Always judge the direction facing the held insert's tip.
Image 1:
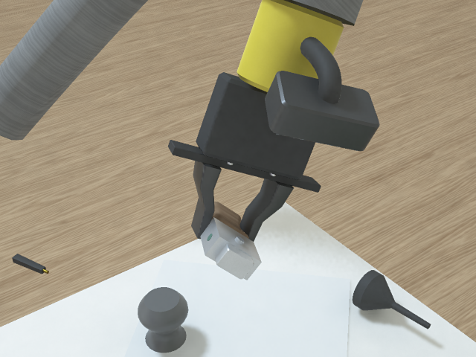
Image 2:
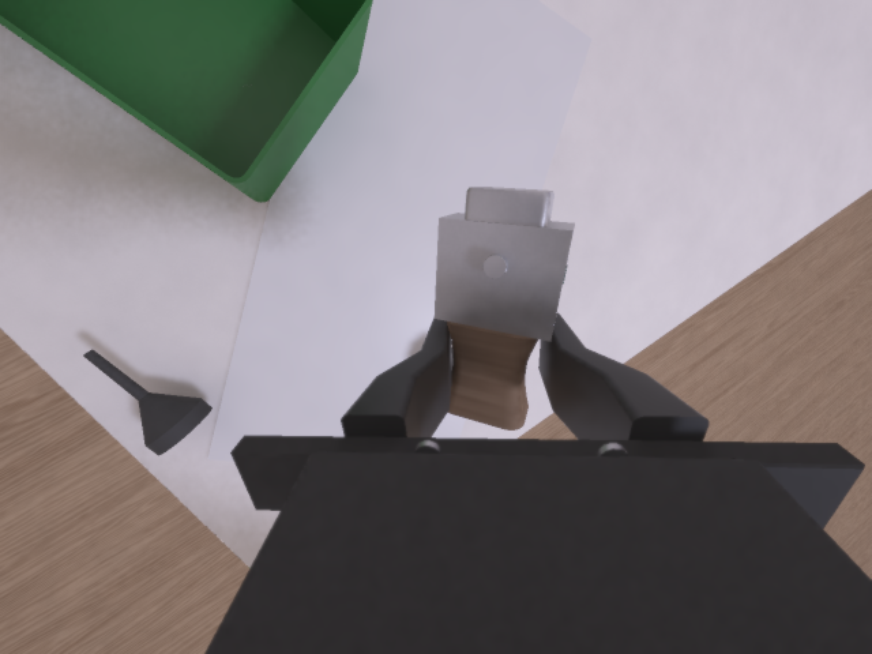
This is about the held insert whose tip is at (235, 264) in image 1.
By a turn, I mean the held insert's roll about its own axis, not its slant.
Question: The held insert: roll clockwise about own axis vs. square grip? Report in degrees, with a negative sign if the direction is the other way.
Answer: 17
